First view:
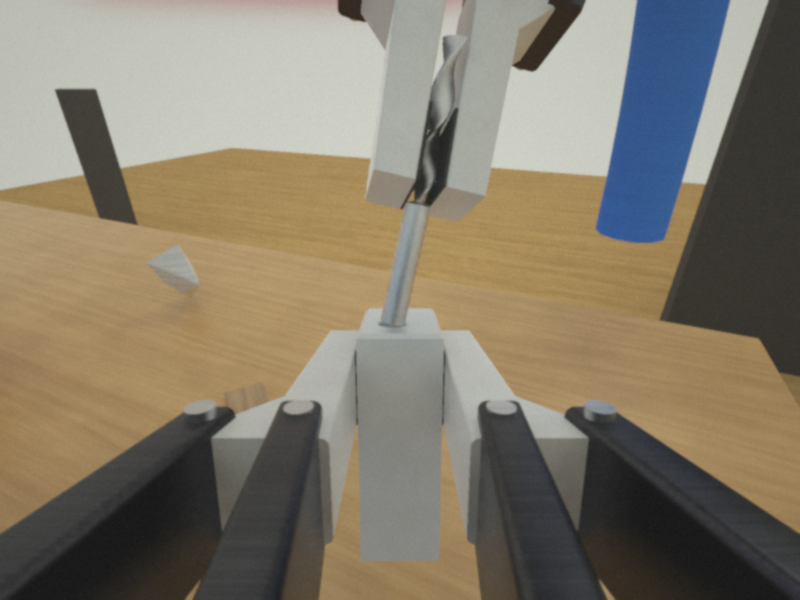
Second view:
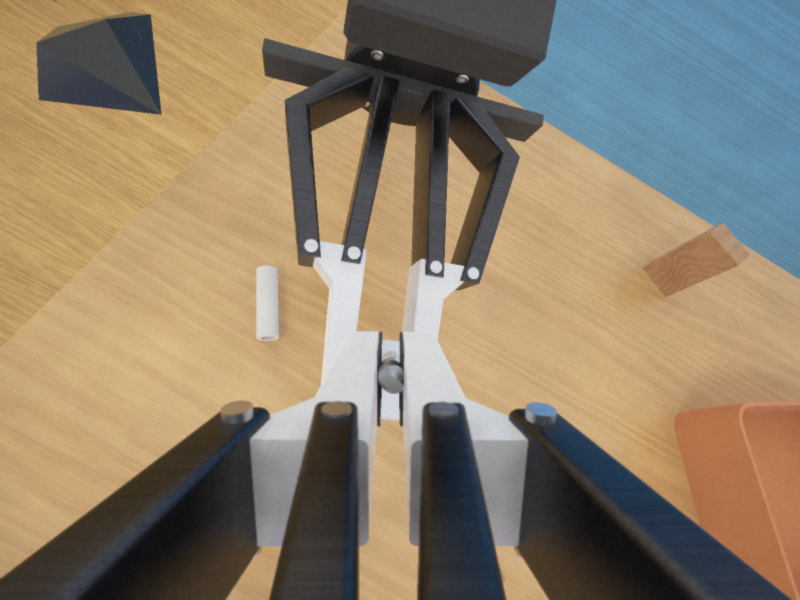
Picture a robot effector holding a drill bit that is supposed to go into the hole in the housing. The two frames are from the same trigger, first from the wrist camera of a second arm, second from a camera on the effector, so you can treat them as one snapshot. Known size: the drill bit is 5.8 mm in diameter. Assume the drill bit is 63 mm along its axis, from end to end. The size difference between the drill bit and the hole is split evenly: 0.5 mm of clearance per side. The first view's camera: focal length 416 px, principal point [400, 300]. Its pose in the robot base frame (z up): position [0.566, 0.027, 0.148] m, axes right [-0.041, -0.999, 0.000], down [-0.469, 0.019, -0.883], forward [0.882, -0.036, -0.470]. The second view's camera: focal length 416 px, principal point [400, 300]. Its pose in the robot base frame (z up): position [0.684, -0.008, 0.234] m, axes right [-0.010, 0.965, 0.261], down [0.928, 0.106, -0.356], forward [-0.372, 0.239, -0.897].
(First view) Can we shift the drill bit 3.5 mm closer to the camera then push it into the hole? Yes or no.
No. That move goes the wrong way. Swing the drill bit's tail end 12 deg left and 2 deg closer to the camera, pivoting on its leading end. Shift the drill bit 3.5 mm farther from the camera. Then push it straight in.
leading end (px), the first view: [392, 324]
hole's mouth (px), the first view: [392, 323]
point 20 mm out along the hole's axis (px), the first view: [392, 240]
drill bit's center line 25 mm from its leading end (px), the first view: [415, 218]
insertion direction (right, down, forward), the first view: [0.00, 0.98, 0.20]
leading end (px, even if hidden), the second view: [390, 359]
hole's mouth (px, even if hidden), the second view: [389, 369]
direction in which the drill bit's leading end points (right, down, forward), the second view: [-0.02, 0.07, 1.00]
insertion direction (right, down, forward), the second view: [-0.24, 0.08, 0.97]
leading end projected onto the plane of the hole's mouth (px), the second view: [390, 359]
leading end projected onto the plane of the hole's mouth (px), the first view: [392, 327]
